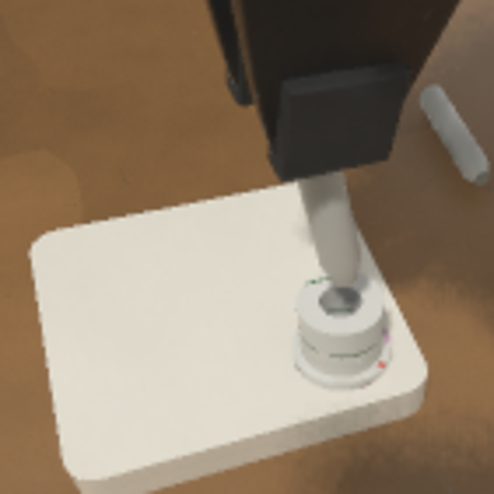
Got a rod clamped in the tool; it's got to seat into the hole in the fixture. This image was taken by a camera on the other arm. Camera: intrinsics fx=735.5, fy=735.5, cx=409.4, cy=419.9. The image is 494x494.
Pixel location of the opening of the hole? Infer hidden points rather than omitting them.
(340, 301)
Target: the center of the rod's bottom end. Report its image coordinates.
(345, 280)
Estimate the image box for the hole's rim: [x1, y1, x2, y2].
[319, 285, 362, 317]
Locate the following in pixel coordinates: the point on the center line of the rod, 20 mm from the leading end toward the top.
(323, 192)
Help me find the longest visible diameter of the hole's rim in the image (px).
43 px
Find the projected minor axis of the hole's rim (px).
31 px
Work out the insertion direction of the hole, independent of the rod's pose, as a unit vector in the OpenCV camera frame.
[-0.06, 0.56, 0.83]
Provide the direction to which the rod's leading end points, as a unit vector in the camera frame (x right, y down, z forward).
[0.13, 0.67, 0.73]
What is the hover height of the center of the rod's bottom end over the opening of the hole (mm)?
7.4 mm
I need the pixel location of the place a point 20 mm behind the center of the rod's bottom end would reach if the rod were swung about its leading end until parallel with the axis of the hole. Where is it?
(343, 200)
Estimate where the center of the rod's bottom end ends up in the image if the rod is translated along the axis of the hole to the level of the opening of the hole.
(345, 305)
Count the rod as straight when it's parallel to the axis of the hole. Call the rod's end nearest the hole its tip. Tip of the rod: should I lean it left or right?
Left.
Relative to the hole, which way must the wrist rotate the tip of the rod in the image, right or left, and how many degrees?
Left, 10 degrees
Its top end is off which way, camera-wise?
Away from the camera.
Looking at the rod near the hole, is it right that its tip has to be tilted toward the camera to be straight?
No
